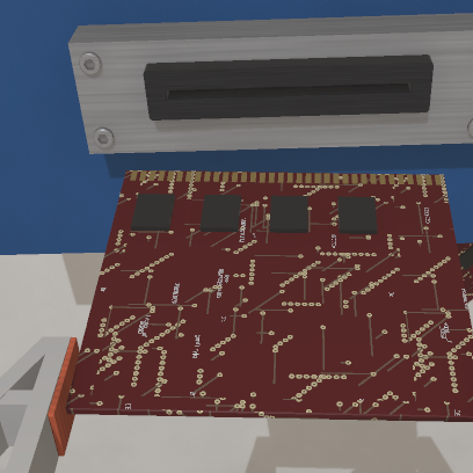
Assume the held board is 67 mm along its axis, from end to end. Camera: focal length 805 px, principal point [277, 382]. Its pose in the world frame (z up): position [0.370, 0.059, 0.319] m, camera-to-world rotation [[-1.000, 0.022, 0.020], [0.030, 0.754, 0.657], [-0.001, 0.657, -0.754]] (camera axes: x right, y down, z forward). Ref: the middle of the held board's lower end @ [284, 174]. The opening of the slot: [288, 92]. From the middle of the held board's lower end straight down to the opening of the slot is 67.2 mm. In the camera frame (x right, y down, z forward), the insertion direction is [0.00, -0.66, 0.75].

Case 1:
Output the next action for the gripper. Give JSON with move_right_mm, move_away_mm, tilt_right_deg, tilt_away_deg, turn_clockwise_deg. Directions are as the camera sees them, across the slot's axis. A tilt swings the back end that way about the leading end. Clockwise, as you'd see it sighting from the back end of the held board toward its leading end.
{"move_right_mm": 1.4, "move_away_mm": 7.8, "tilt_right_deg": 2, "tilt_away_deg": -8, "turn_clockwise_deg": -2}
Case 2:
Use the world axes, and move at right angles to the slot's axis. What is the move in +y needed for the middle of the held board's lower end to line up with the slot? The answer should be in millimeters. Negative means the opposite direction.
8
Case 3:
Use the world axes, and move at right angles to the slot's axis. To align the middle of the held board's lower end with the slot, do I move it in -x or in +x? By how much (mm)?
-x, 1 mm
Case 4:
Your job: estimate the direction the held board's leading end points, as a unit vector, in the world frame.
[-0.03, -0.14, -0.99]
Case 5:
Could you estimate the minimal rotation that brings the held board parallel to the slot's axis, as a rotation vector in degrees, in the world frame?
[8, -2, 0]
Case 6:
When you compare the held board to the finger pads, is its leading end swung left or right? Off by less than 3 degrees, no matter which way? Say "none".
none
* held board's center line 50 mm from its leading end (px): [278, 339]
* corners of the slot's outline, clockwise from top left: [166, 90], [410, 83], [409, 93], [167, 100]
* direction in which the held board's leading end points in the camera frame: [0.03, -0.76, 0.65]
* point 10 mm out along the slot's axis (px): [288, 105]
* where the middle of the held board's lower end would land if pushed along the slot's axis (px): [282, 64]
